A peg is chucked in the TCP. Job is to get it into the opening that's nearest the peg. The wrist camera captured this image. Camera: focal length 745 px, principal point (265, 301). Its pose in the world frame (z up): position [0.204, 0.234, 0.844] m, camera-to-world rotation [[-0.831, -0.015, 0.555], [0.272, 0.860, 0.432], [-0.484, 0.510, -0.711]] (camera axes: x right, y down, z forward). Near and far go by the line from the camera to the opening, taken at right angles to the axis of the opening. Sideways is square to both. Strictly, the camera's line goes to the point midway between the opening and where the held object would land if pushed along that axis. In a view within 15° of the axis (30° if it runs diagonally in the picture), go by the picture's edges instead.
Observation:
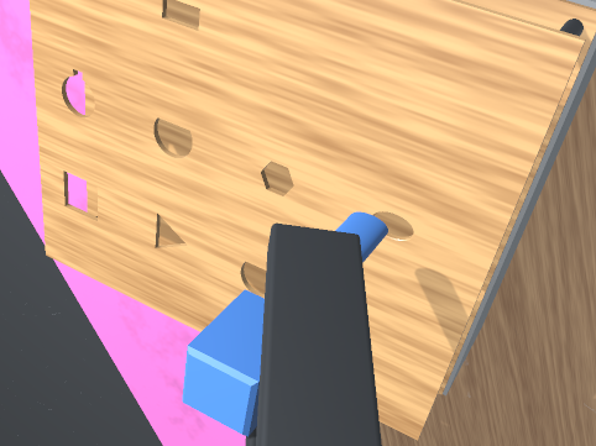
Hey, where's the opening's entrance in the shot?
(392, 226)

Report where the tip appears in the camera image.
(368, 224)

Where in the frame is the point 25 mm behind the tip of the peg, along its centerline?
(329, 268)

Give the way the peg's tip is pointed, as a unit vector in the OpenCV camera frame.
[0.49, -0.51, 0.71]

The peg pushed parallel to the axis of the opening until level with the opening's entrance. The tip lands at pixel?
(392, 197)

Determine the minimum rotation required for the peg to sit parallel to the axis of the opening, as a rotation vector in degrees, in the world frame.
[0, 0, 0]

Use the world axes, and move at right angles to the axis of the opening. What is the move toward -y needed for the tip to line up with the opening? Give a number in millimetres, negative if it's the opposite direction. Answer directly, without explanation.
-9.0

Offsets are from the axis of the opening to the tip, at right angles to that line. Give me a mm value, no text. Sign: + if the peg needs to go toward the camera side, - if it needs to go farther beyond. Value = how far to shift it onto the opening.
-7.5

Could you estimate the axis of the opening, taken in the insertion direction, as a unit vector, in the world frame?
[0.00, 0.00, -1.00]

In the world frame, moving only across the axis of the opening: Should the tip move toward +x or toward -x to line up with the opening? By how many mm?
2.0 mm +x

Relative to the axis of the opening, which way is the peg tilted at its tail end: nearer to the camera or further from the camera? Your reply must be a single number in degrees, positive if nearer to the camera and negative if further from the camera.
0

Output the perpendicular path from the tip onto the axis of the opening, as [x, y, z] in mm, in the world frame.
[2.0, 9.0, 0.0]

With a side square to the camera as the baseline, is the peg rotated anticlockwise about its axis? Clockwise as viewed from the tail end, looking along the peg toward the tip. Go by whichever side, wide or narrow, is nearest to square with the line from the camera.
yes
